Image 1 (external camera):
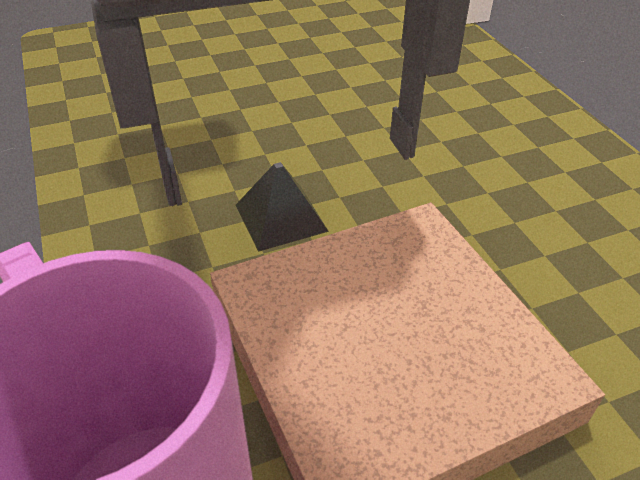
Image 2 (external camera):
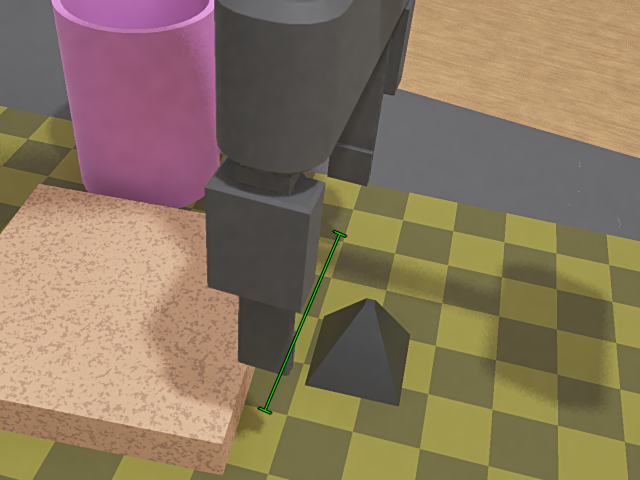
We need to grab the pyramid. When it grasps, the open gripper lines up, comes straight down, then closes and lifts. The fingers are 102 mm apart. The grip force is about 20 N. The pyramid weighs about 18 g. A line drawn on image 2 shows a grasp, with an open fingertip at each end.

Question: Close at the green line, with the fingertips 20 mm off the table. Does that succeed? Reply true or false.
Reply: false
